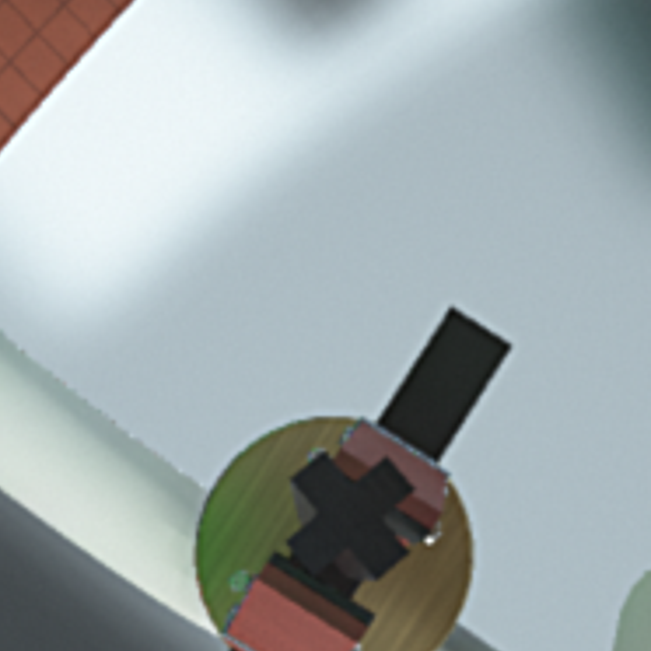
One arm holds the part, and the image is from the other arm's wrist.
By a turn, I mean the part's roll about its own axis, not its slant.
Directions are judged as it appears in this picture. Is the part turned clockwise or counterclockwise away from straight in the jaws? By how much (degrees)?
clockwise, 17 deg
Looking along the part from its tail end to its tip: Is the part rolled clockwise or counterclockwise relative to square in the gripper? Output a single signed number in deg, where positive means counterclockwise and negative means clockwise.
17
